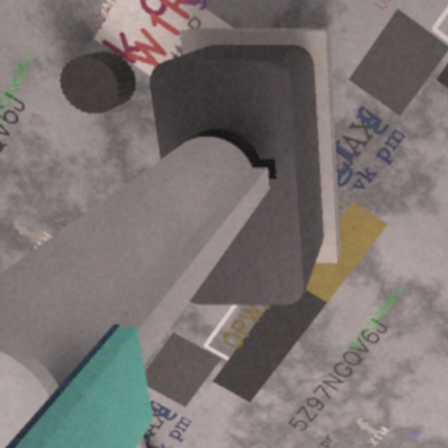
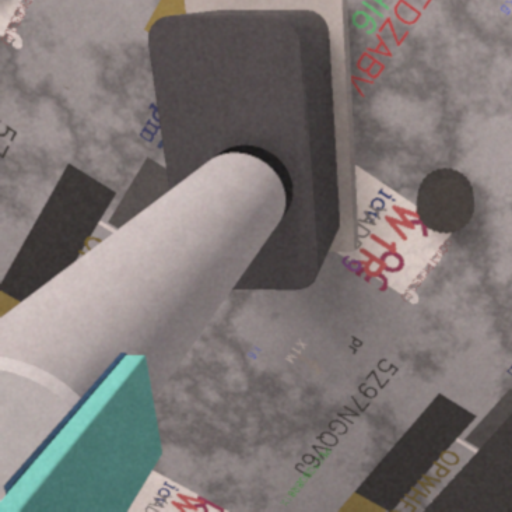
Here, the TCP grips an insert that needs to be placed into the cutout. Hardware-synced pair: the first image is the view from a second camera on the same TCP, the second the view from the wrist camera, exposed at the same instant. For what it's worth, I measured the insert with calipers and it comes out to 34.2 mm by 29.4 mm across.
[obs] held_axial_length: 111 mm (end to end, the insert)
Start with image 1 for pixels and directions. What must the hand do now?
It's lined up and straight, so push it straight in.
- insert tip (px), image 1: (212, 177)
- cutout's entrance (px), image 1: (220, 169)
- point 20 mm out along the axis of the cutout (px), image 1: (200, 189)
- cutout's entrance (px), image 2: (249, 187)
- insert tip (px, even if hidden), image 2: (240, 196)
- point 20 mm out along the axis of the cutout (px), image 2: (228, 208)
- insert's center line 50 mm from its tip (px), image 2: (174, 264)
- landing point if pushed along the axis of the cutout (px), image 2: (249, 187)
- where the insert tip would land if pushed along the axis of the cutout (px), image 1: (220, 169)
